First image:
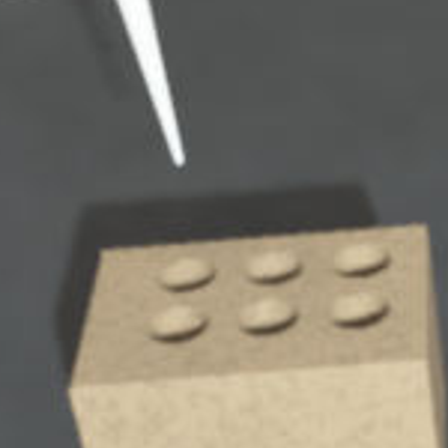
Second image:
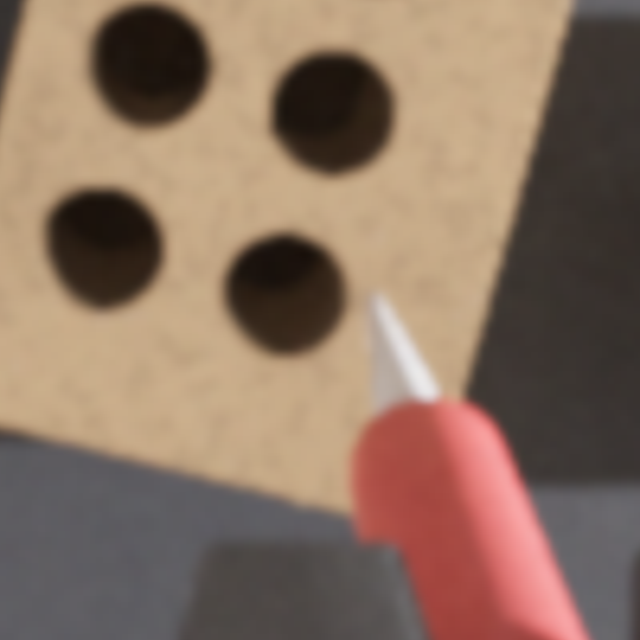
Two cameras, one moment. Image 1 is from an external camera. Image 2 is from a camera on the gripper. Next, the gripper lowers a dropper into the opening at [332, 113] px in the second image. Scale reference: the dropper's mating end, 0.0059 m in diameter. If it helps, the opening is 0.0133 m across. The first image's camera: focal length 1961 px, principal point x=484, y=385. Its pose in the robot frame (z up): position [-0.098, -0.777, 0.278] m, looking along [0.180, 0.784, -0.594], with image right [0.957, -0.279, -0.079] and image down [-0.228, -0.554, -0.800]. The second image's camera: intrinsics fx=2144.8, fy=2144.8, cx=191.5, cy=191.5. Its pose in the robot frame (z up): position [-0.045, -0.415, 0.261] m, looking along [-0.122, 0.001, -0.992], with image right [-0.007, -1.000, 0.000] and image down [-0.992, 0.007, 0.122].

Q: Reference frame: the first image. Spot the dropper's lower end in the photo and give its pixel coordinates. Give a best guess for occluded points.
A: x=179, y=161
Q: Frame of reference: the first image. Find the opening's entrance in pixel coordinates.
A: x=268, y=318
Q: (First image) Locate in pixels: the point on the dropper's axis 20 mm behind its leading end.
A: x=153, y=72
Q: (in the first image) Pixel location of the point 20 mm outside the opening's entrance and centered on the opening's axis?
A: x=254, y=238
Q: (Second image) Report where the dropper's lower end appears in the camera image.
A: x=373, y=301
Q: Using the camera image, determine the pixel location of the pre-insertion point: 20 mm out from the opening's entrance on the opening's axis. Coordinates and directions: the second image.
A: x=346, y=131
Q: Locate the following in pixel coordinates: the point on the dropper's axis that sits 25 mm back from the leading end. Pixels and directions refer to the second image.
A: x=400, y=389
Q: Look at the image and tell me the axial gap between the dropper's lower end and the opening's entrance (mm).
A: 42
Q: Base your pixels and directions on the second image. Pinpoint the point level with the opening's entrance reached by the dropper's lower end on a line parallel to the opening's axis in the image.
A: x=339, y=230
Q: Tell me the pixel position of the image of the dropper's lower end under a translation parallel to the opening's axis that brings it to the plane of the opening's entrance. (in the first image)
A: x=213, y=332
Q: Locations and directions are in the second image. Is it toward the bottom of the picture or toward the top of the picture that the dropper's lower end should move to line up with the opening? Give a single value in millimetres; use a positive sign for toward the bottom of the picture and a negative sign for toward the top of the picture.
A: -12
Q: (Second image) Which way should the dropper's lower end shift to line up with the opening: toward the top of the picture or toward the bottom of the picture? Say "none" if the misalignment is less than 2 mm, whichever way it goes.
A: Up
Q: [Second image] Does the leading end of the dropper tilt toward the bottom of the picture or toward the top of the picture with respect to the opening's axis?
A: Up
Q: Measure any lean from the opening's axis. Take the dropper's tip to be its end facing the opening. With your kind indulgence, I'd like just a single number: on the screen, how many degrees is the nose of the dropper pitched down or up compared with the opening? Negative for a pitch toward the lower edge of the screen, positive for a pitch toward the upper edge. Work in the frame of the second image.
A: +4°
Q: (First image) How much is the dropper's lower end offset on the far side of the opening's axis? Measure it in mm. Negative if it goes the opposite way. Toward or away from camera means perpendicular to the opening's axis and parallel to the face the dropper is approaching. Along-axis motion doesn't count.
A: -2
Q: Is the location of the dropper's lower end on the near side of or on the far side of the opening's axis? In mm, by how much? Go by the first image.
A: 2 mm to the near side
